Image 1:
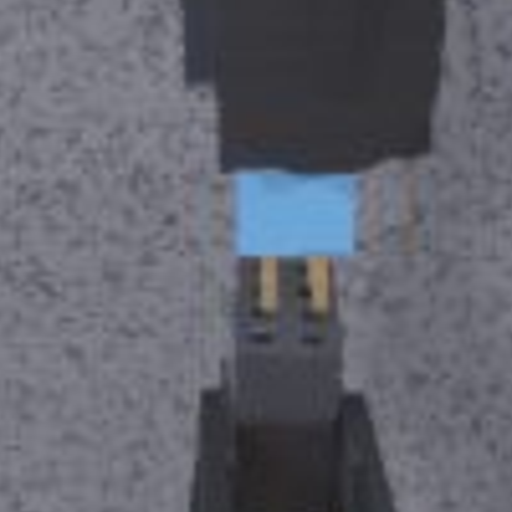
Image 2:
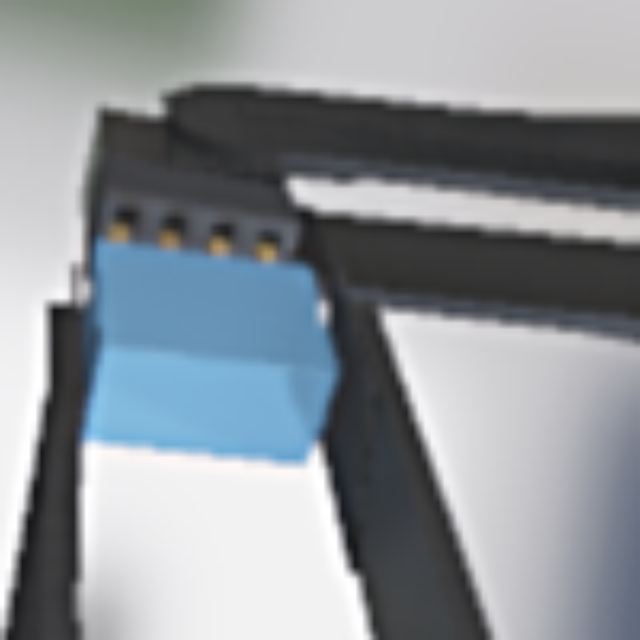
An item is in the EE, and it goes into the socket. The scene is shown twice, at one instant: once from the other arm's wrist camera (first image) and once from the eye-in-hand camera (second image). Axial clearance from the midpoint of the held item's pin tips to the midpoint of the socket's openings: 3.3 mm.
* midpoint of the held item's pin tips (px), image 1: (291, 270)
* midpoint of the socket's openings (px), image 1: (287, 300)
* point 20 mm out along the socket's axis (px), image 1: (298, 126)
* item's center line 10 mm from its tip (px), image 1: (291, 184)
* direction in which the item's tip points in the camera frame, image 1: [0.05, 0.86, 0.50]
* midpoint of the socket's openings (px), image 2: (192, 252)
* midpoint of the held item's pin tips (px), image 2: (187, 263)
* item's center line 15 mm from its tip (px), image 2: (199, 344)
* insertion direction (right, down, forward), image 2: [-0.01, -0.43, 0.90]
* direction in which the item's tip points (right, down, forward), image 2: [-0.01, -0.48, 0.88]
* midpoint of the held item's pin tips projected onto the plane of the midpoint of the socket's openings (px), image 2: (184, 248)
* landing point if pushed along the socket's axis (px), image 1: (289, 296)

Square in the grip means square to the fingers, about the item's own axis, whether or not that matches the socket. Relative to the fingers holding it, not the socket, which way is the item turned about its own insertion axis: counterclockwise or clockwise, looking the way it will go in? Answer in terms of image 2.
Clockwise

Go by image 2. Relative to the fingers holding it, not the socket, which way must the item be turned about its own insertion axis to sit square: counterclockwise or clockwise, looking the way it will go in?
Counterclockwise

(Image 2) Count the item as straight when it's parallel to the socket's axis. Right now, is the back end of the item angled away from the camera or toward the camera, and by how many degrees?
Away from the camera, 3 degrees

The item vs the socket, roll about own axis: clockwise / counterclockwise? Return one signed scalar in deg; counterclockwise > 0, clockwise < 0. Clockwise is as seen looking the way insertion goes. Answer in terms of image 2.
1
